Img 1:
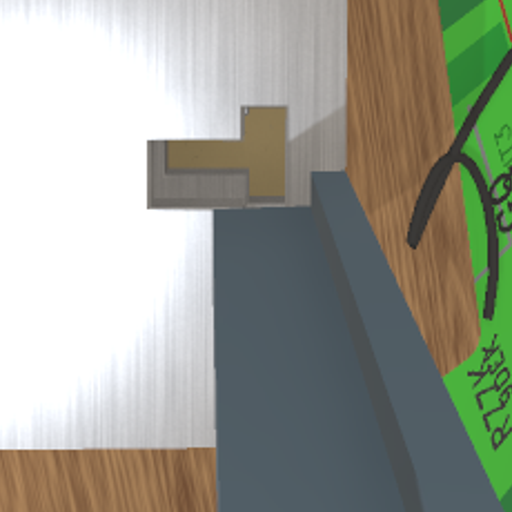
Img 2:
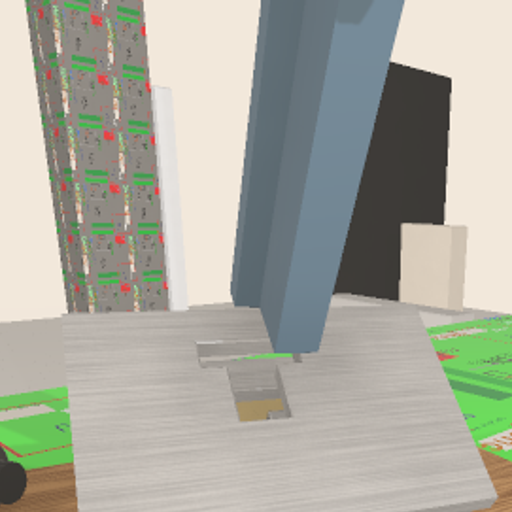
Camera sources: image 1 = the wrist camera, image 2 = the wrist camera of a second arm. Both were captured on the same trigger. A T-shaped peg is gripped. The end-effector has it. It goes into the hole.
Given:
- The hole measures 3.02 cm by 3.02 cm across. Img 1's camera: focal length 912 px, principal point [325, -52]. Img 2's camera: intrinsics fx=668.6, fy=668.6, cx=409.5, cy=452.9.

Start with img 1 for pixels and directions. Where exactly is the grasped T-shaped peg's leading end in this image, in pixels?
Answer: [278, 234]
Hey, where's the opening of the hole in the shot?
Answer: [217, 174]
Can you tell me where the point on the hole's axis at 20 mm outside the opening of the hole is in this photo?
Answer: [209, 204]
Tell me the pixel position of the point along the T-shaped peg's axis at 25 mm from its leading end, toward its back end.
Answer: [289, 287]
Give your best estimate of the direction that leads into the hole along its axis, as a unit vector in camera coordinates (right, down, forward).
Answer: [-0.04, -0.05, 1.00]
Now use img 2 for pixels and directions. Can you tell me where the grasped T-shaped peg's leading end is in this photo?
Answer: [284, 324]
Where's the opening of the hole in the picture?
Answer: [256, 378]
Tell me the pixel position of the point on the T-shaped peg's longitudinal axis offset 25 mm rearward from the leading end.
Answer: [297, 255]
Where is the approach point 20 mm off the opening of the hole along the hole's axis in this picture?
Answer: [263, 332]
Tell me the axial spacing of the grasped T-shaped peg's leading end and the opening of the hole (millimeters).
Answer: 8.1 mm
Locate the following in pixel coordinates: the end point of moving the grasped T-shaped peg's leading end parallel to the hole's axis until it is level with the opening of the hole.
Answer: [281, 342]
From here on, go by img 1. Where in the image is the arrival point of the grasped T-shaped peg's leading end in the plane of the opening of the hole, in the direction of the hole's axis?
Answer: [279, 221]
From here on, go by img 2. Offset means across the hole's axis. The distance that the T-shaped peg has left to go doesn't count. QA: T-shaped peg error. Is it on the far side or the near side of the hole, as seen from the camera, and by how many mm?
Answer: Far side, 16.6 mm
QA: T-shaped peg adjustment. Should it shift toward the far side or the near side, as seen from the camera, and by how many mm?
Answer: Near side, 16.6 mm
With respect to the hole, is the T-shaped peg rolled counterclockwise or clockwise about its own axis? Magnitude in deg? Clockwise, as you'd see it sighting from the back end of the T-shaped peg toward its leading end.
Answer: 0°
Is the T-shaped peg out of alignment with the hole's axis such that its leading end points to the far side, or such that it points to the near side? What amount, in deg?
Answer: Near side, 6°
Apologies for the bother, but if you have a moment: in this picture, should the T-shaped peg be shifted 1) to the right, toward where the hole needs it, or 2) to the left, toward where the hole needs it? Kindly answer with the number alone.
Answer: 2
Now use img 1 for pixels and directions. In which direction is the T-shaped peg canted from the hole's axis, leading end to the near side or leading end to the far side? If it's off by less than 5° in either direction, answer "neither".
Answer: neither
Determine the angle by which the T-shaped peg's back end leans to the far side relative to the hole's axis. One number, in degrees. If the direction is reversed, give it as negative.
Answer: 1
